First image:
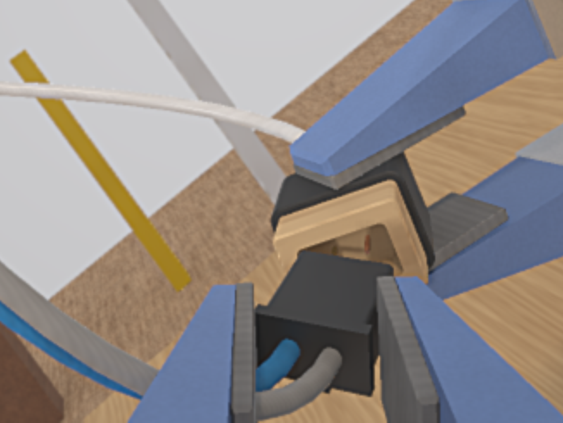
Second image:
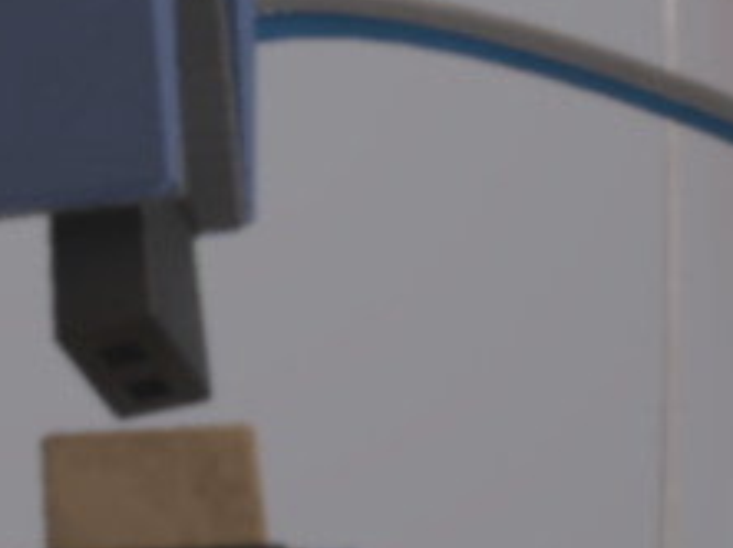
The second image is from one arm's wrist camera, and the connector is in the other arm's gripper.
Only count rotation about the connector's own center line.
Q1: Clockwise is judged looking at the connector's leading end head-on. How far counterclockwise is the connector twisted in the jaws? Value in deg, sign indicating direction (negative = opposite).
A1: -2
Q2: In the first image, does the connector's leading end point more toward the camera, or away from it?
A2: away
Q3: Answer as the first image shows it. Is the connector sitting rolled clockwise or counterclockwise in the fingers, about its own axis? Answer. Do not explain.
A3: counterclockwise
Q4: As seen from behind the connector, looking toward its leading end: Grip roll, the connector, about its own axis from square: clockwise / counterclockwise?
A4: counterclockwise
